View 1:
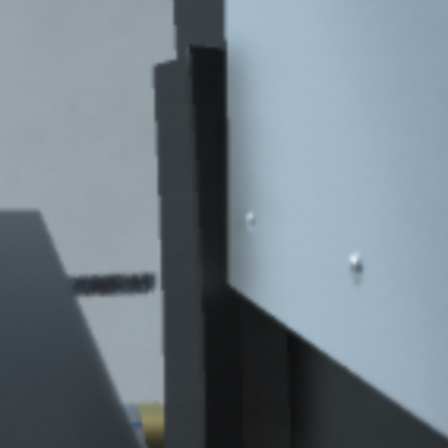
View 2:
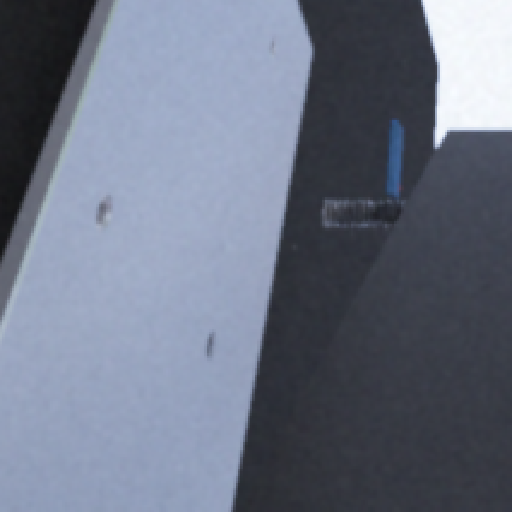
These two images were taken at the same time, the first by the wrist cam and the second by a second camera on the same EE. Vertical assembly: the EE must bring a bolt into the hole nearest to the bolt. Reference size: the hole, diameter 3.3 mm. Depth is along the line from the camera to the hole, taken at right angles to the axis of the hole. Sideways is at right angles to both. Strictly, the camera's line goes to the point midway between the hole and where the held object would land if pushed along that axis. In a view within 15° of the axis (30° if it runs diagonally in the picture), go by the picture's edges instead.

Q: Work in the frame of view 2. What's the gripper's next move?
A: It's lined up and straight, so guide it straight in.
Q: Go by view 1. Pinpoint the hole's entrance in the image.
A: (356, 268)
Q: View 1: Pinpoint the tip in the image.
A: (155, 283)
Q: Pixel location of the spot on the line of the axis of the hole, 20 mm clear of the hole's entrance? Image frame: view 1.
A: (203, 280)
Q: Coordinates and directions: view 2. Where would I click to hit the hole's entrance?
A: (104, 212)
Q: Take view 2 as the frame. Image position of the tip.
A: (325, 213)
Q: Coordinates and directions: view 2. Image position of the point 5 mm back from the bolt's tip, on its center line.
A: (368, 213)
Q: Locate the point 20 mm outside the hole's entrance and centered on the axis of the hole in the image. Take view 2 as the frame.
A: (275, 212)
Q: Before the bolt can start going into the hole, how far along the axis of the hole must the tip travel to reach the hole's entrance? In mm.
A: 25.9 mm
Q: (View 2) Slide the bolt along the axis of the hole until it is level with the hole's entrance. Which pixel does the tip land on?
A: (104, 213)
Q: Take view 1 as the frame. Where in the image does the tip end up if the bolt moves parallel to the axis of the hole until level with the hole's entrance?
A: (356, 269)
